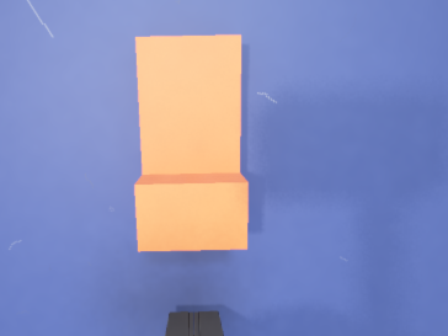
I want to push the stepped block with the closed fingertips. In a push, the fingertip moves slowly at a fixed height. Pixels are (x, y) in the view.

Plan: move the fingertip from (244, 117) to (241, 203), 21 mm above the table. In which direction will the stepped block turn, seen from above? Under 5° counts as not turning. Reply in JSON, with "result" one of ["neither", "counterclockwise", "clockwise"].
{"result": "clockwise"}
